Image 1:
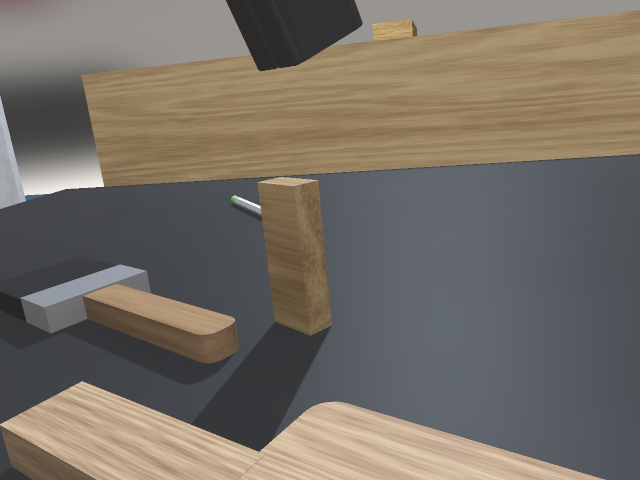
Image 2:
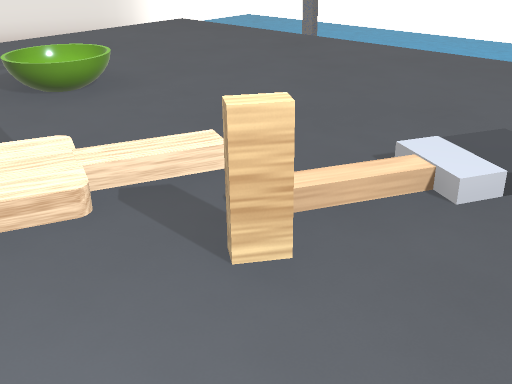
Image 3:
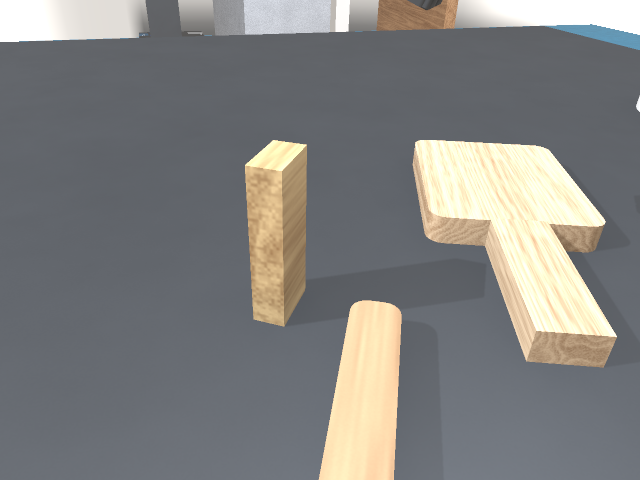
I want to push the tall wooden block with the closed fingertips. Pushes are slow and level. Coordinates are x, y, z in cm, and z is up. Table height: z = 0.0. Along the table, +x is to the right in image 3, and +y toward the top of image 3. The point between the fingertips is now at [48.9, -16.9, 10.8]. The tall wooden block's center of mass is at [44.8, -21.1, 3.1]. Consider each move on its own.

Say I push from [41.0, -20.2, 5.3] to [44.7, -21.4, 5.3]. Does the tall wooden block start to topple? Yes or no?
Yes

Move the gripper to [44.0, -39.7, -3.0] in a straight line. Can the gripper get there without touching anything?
No.

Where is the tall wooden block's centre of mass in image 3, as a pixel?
[279, 236]

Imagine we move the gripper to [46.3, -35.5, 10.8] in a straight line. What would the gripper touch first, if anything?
Nothing
